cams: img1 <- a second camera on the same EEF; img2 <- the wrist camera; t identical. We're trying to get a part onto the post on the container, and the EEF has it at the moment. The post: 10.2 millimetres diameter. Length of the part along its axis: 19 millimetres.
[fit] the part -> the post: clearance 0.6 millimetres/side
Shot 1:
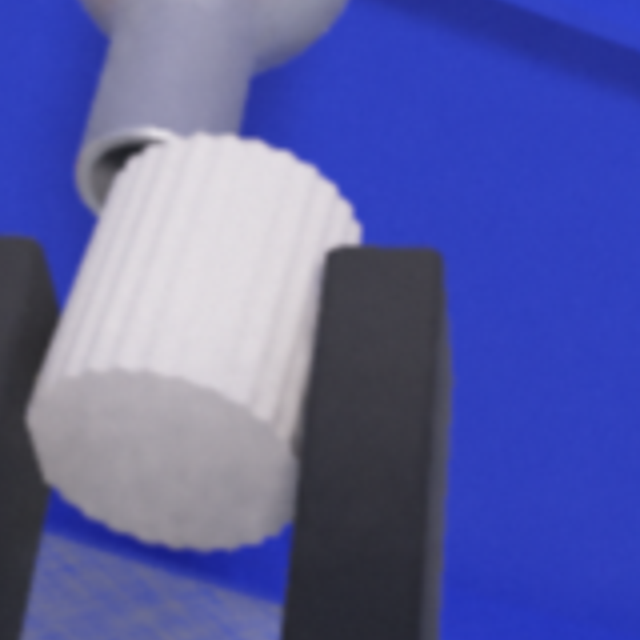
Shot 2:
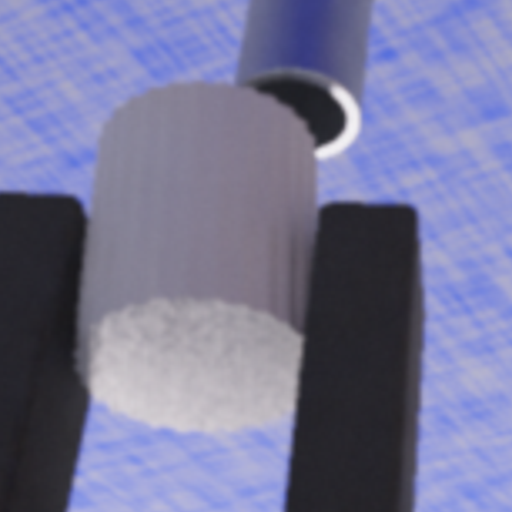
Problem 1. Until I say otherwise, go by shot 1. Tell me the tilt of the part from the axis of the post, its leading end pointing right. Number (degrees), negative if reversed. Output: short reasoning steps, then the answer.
Leading end at (235, 231)
10 mm back along its center line: (199, 345)
If it were straight, that would be at (214, 347)
The difference has a component of 15.0 px left
At about 16.48 px/mm, that's 15.0 / 16.48 = 0.9 mm
Its rear end leans asin(0.9 / 10) = 5° that way, so its leading end points right
So: 5

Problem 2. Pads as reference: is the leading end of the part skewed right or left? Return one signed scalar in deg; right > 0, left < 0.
5

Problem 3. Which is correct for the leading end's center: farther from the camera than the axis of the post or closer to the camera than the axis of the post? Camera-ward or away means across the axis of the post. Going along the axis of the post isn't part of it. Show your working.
Shot 1: leading end at (235, 231), post at (149, 187)
Shot 2: leading end at (207, 155), post at (295, 116)
Let g be the gap along the axis, d the offset away from shot 1's camera, and s the offset to the right in shot 1
s ≈ 6.1 mm
In shot 1 it looks 1.4 mm out along the axis: 0.71 g + 0.7 d - 0.02 s = 1.4
In shot 2 it looks 3.9 mm out along the axis: 0.74 g - 0.67 d - 0.06 s = 3.9
Solving: g = 4.0 mm, d = -1.9 mm
So: closer
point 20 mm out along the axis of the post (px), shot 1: (96, 420)
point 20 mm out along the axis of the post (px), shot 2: (267, 329)
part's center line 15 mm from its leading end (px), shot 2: (199, 317)
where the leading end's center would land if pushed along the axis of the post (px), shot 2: (214, 116)
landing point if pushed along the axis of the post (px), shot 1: (243, 188)

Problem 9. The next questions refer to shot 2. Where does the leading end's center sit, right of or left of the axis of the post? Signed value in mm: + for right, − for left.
-6.2

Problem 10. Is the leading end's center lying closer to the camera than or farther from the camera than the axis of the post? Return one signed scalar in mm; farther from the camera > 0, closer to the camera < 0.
1.5

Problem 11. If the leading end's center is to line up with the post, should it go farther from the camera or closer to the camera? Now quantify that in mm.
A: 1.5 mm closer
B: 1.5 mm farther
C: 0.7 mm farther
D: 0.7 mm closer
A
